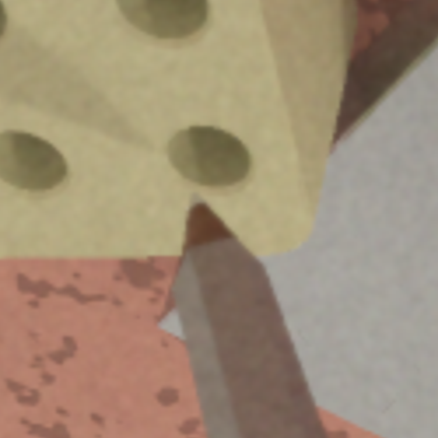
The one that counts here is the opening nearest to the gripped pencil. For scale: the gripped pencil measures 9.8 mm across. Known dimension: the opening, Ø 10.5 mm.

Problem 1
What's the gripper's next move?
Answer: Tilt the gripped pencil's back end 15.4° left and 24.4° away from the camera, pivoting on its leading end. Then push it straight in.
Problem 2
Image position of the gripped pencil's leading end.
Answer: (194, 196)
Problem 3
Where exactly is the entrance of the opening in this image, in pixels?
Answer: (207, 161)
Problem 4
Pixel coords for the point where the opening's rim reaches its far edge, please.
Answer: (198, 189)
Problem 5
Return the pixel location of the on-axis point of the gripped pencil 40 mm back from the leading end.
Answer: (254, 395)
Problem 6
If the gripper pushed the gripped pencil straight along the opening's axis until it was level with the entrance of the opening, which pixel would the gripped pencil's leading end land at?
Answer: (205, 161)
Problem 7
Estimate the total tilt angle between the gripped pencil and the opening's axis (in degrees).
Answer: 28.7°
